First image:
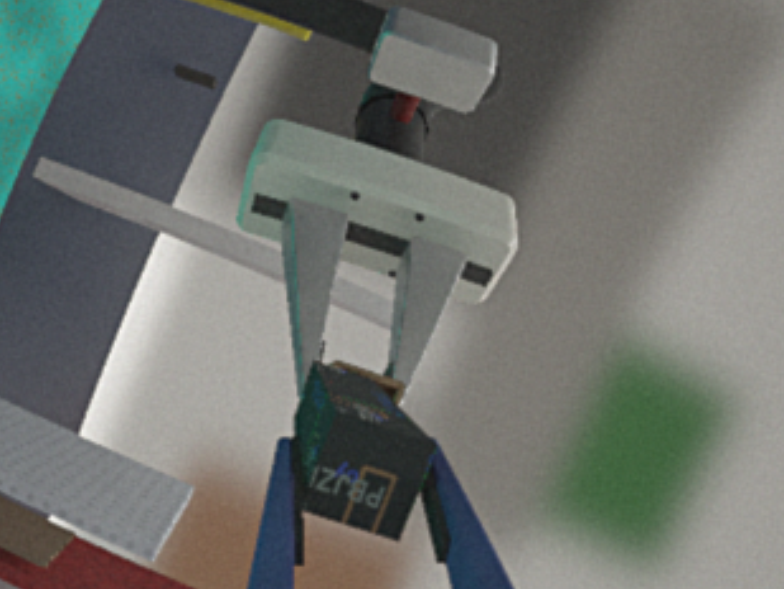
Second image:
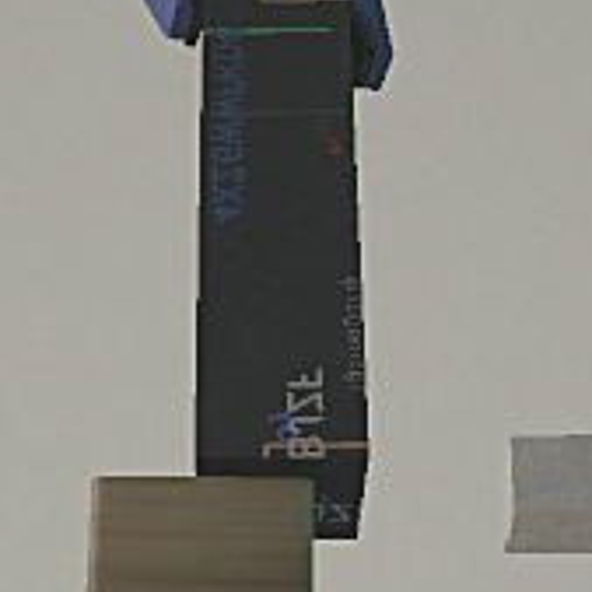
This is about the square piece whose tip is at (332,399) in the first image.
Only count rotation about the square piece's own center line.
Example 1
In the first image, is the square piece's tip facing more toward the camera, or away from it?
away

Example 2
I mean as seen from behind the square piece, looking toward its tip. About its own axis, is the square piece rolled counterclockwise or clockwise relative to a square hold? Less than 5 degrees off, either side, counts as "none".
clockwise

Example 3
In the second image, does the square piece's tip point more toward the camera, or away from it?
toward
